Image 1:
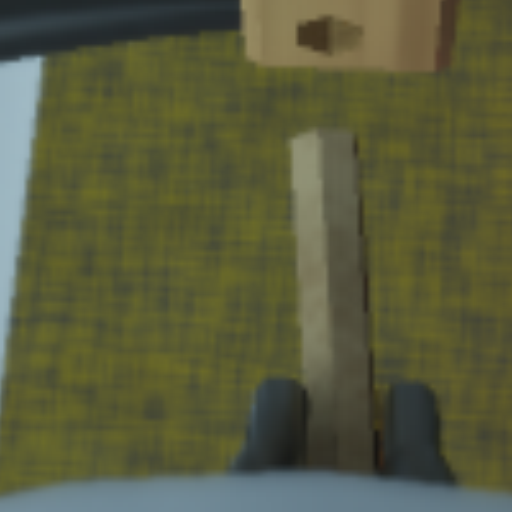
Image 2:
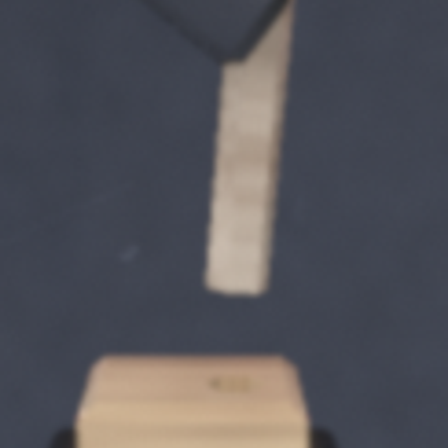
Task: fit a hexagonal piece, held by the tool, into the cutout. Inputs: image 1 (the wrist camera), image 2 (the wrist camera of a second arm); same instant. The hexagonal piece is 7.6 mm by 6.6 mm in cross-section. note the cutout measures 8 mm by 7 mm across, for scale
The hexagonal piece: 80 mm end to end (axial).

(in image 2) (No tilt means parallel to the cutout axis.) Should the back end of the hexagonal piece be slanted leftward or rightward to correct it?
It should be slanted leftward.
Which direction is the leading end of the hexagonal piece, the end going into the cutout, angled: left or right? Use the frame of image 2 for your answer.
left
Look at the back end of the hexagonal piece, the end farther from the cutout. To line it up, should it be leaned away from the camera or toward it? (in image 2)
Toward it
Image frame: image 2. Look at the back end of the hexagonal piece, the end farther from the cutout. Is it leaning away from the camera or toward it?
Away
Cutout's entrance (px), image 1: (329, 36)
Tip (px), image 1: (324, 142)
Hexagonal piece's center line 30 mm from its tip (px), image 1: (342, 422)
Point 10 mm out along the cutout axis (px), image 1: (325, 120)
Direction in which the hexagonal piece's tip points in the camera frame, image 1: [-0.06, -0.97, 0.22]
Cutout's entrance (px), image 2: (235, 383)
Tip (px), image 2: (236, 288)
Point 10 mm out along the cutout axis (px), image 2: (236, 308)
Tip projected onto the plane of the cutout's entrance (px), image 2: (235, 383)
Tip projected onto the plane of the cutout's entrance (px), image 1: (329, 36)
